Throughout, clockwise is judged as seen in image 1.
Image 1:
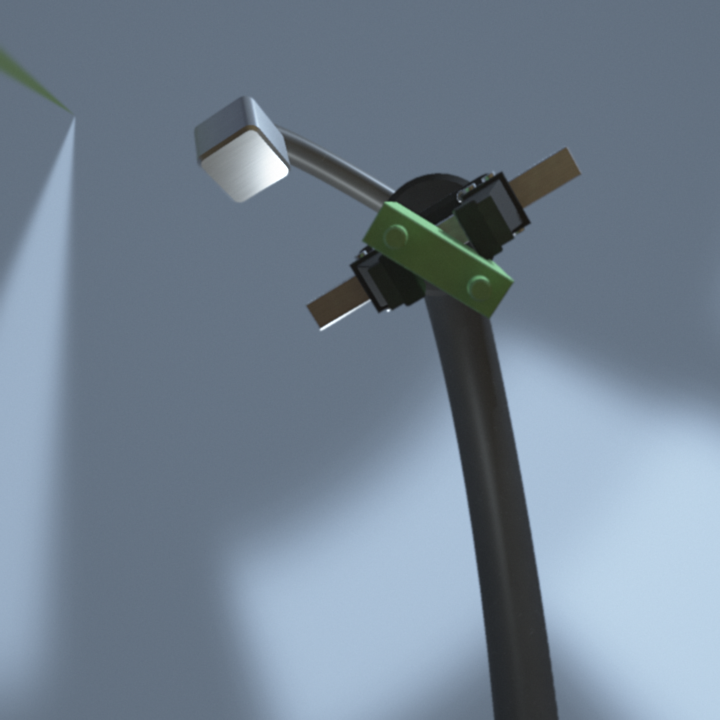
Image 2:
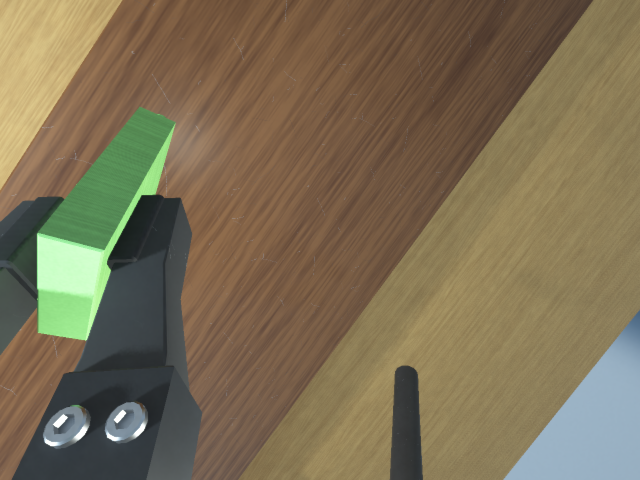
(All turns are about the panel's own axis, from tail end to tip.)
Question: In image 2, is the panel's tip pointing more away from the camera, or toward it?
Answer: away
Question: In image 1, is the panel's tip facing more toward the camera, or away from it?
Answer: toward
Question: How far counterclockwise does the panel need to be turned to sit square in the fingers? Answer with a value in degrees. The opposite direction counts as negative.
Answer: -28
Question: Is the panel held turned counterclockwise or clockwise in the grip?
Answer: counterclockwise
